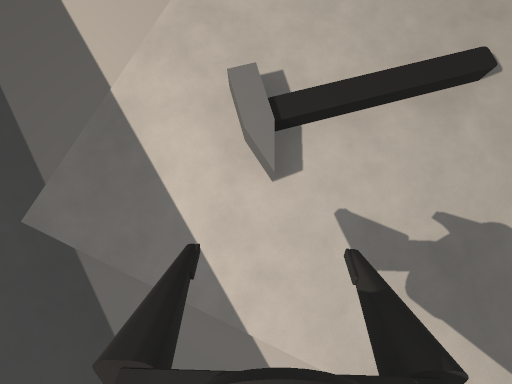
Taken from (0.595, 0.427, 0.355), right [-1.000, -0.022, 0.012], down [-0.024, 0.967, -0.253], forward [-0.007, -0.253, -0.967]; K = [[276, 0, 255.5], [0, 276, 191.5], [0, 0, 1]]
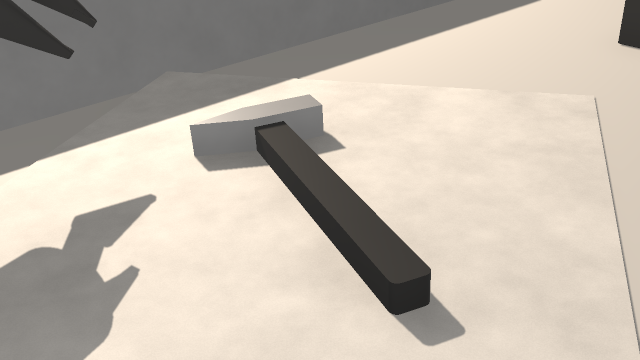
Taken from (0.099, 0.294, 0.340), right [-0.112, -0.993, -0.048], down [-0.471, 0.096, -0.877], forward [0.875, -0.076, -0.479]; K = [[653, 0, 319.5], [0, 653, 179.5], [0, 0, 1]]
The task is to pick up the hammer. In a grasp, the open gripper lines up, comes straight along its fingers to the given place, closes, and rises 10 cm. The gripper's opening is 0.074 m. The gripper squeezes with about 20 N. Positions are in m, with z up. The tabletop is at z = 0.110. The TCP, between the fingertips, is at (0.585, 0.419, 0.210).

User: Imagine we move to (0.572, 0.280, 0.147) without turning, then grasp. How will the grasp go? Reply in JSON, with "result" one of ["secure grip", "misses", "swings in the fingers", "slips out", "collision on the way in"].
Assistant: {"result": "misses"}

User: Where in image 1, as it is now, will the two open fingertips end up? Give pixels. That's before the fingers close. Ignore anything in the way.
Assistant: (239, 88) and (325, 91)

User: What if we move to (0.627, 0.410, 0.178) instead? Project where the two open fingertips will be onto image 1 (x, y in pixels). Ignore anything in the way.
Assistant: (144, 234) and (261, 238)

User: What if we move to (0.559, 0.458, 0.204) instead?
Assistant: (249, 328) and (397, 333)

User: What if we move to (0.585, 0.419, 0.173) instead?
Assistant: (211, 250) and (325, 254)

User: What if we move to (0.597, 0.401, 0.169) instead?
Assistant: (195, 222) and (305, 226)

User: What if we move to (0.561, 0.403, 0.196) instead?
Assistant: (247, 220) and (375, 225)

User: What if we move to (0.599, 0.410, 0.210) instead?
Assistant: (173, 229) and (315, 234)

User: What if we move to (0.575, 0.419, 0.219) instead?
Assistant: (218, 246) and (371, 251)

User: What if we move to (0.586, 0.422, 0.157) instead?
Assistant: (212, 255) and (318, 259)
